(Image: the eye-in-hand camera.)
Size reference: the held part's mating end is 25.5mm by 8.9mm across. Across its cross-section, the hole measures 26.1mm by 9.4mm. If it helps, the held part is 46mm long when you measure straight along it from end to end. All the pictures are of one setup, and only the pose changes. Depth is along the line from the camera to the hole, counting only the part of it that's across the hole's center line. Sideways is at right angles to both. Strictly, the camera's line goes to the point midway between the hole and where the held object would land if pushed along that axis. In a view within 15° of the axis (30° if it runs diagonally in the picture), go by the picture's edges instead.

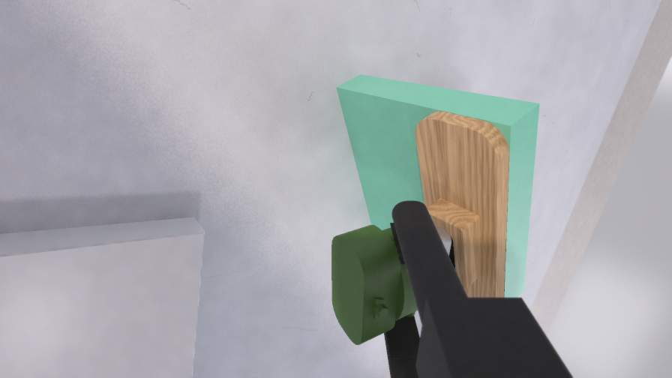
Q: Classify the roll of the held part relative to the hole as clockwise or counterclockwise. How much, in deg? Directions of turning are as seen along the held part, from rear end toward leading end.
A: Clockwise, 1°
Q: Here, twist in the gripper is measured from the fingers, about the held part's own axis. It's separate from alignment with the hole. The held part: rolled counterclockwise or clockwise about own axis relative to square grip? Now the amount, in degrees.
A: 0°
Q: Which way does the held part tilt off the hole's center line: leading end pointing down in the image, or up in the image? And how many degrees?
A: Down, 15°
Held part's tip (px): (441, 253)
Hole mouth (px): (445, 251)

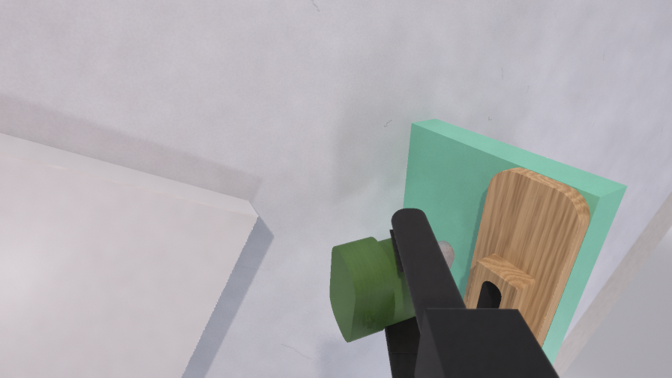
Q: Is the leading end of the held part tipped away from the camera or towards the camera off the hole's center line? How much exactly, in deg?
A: Towards, 6°
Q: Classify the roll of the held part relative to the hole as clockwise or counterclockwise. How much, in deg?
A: Clockwise, 12°
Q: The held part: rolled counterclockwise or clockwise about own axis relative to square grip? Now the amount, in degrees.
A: Clockwise, 13°
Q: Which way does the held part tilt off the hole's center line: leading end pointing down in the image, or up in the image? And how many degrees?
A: Down, 5°
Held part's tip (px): (442, 264)
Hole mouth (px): (487, 307)

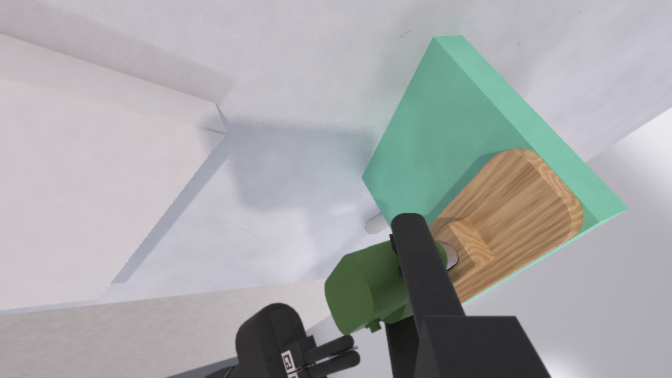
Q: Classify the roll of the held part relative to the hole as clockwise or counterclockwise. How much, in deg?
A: Clockwise, 2°
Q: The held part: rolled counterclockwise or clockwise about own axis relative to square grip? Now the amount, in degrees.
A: Clockwise, 32°
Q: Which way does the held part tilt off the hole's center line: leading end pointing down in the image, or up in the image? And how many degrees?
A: Down, 1°
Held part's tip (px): (440, 261)
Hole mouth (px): (440, 262)

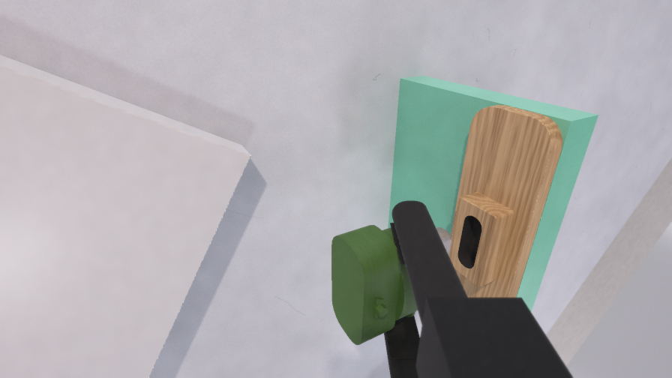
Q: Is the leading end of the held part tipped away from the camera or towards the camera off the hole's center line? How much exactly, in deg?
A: 0°
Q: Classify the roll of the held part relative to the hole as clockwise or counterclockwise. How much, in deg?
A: 0°
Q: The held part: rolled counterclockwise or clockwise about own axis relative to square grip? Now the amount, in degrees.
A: 0°
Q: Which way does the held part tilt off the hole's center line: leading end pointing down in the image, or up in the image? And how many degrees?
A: 0°
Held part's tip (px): (441, 253)
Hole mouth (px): (469, 242)

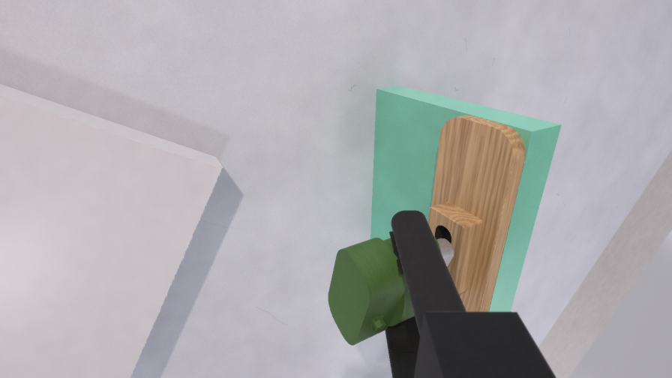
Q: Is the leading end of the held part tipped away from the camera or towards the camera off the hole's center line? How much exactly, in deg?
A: 0°
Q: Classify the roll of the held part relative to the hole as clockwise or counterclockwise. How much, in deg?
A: Clockwise, 17°
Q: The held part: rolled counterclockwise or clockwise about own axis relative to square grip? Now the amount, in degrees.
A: Clockwise, 16°
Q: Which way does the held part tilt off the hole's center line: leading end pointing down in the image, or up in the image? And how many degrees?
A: 0°
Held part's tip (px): (439, 261)
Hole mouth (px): (440, 252)

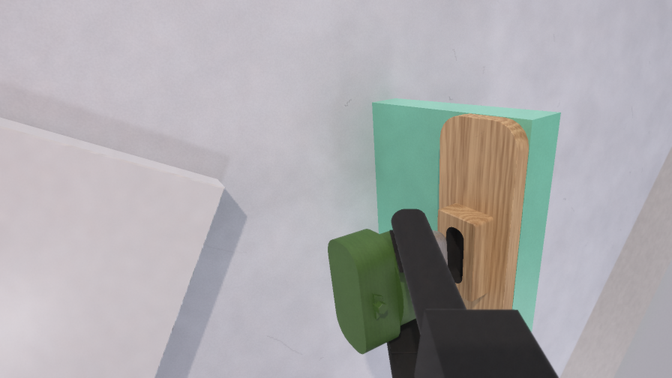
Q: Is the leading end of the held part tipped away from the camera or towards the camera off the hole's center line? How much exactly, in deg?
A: 0°
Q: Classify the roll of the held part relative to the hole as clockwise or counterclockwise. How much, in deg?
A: Counterclockwise, 7°
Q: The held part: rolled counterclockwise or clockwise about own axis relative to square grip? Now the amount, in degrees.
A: Counterclockwise, 15°
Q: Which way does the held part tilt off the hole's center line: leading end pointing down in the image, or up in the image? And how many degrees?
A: Down, 2°
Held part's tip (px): (440, 258)
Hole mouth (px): (454, 255)

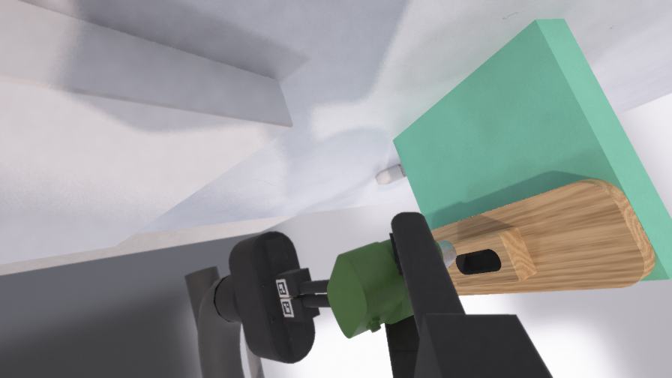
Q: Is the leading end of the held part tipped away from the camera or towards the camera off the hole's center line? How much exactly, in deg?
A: Towards, 4°
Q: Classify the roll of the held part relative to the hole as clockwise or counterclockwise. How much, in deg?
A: Counterclockwise, 22°
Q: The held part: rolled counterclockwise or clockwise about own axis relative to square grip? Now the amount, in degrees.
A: Clockwise, 25°
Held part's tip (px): (441, 259)
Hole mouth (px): (476, 262)

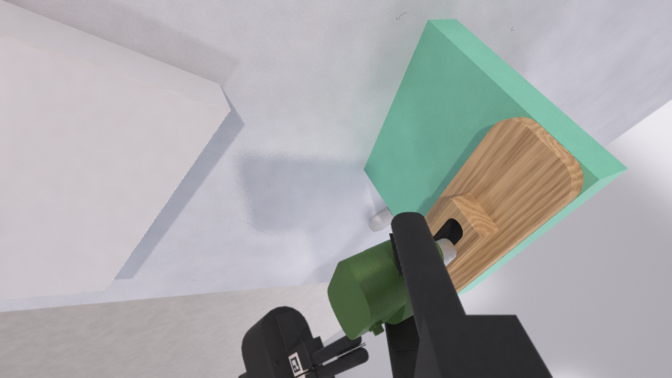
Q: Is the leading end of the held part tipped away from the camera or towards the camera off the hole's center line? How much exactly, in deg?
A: Towards, 4°
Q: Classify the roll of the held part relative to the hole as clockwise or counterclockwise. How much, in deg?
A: Clockwise, 2°
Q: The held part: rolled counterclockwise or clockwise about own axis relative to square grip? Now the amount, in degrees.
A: Clockwise, 29°
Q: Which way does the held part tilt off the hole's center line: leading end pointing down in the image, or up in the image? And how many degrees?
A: Up, 3°
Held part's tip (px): (440, 256)
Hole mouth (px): (444, 239)
